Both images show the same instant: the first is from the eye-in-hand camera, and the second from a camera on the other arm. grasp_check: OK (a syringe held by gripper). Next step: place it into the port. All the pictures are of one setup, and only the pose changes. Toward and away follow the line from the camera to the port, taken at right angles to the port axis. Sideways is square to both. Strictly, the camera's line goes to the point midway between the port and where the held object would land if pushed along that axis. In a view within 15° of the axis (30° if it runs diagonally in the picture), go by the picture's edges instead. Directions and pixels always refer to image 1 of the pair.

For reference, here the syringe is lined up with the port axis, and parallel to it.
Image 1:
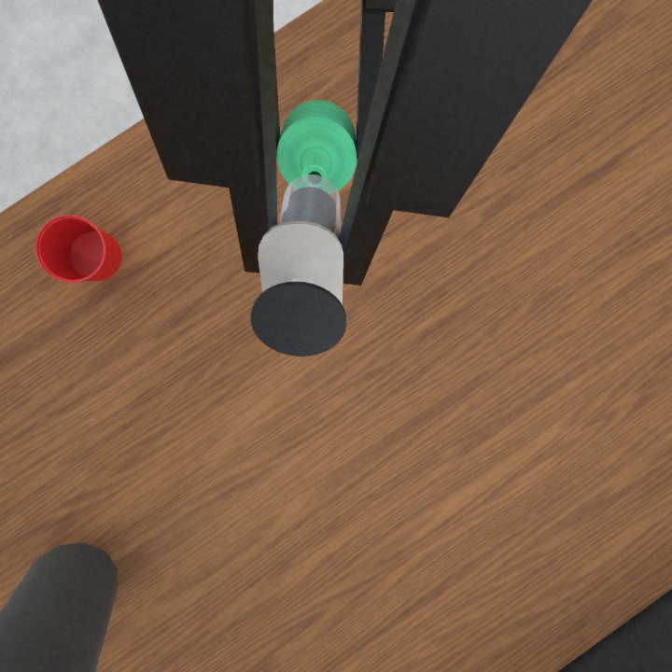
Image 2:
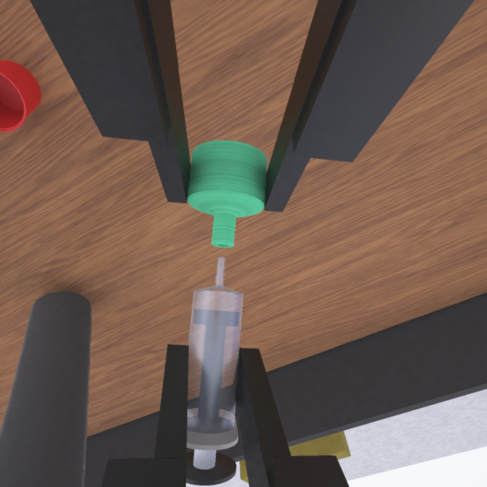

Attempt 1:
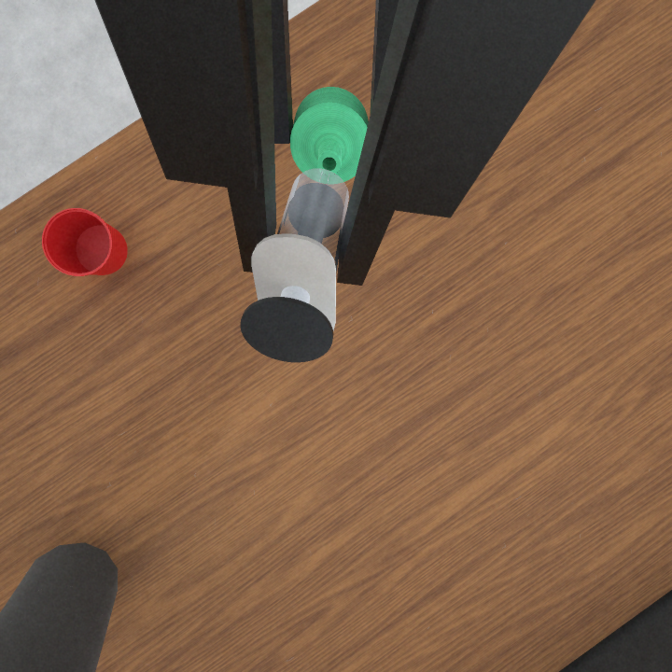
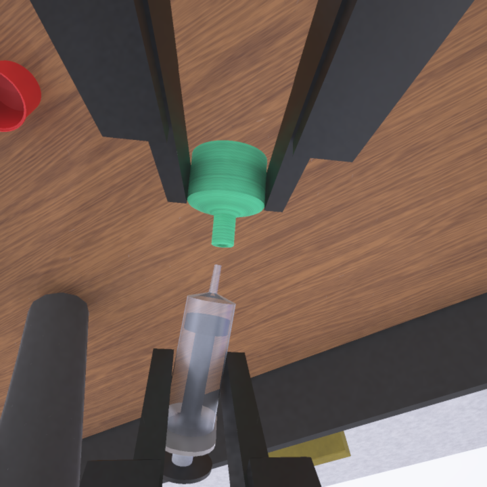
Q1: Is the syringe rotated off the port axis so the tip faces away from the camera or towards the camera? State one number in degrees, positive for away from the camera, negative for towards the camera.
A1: -6

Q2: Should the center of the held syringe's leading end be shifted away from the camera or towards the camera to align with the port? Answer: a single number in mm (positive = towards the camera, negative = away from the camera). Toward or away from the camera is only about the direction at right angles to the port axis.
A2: 0.2

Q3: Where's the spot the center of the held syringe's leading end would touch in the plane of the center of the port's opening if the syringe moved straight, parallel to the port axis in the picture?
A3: (326, 164)

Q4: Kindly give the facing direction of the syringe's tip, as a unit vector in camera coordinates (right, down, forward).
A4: [0.11, -0.76, 0.64]

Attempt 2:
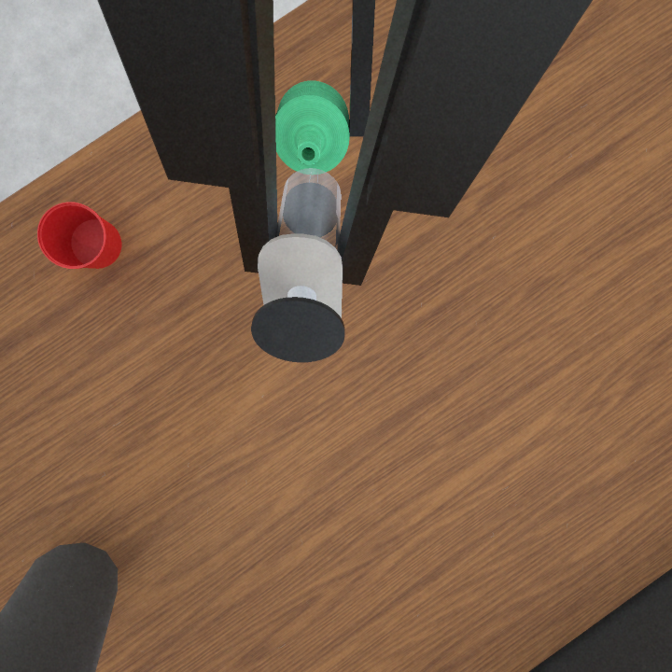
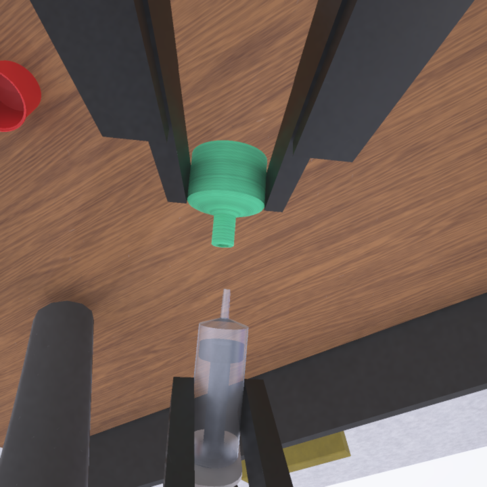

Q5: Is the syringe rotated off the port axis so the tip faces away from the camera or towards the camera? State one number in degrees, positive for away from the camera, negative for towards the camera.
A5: -6

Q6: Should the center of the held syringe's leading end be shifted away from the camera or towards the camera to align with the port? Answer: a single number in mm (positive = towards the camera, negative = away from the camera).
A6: -0.7

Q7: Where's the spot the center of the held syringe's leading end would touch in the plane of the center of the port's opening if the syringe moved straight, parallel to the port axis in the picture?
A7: (316, 153)

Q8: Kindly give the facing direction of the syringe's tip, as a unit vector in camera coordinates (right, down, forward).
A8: [0.02, -0.76, 0.65]

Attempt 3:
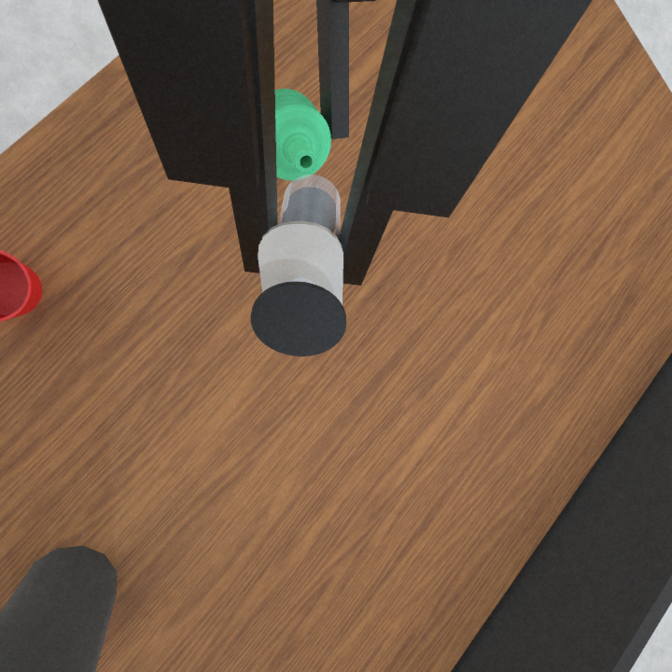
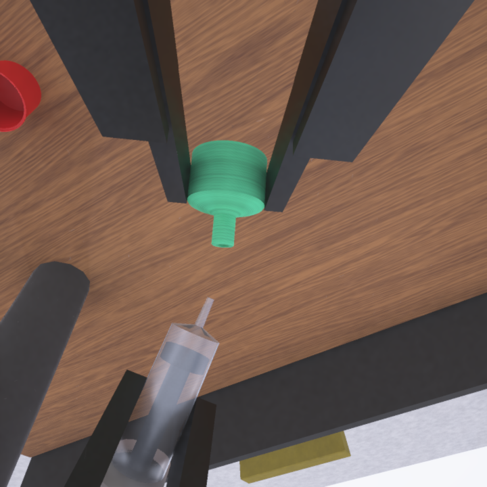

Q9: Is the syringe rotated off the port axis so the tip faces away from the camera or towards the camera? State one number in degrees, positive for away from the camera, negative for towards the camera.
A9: 11

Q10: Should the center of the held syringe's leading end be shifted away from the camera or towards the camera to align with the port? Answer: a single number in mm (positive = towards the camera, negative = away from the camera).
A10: -2.9

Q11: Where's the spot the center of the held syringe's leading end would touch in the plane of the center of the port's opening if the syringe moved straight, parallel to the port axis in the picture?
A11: (299, 159)

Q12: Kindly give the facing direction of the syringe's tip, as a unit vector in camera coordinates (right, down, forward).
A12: [0.01, -0.69, 0.72]

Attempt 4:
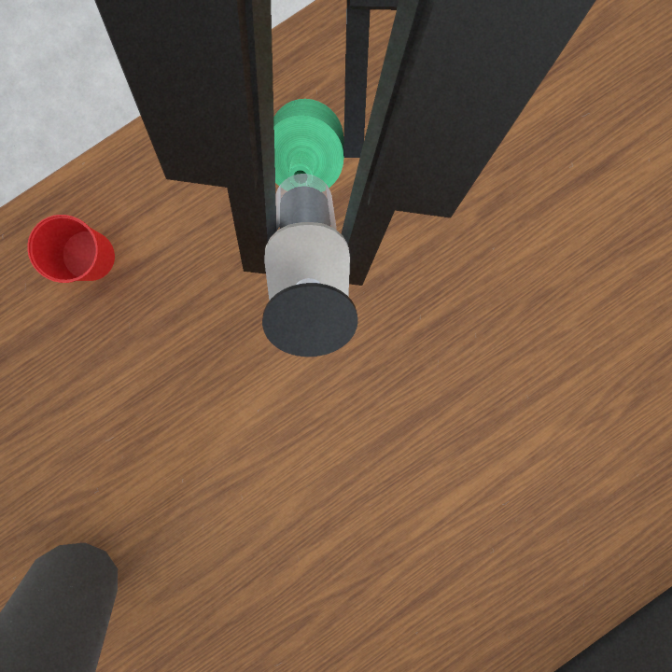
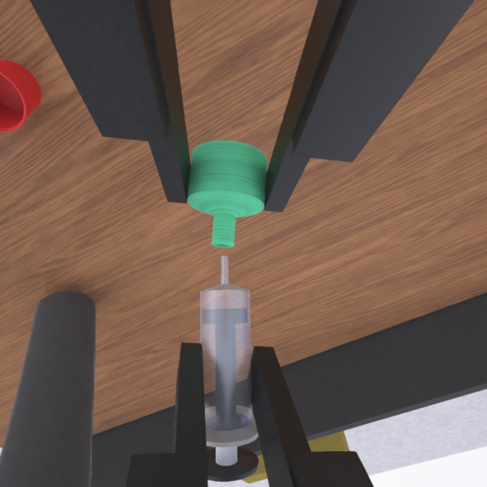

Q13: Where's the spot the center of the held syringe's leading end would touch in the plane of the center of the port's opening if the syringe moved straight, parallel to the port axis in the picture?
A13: (303, 177)

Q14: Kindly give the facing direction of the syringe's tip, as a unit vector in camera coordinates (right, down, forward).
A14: [-0.08, -0.70, 0.71]
